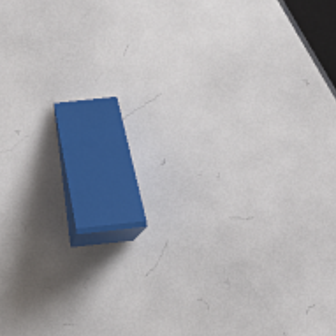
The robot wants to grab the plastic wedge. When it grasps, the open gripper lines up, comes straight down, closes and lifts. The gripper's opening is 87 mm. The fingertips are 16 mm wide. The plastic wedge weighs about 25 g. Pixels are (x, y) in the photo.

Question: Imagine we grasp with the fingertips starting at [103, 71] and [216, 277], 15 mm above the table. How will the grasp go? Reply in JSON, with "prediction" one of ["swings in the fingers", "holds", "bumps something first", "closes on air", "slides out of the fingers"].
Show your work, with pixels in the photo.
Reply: Way in: clear.
The fingers overlap it by 6 mm from their tips.
They meet a corner or a slope.
That's too steep for friction to hold.
Answer: {"prediction": "slides out of the fingers"}
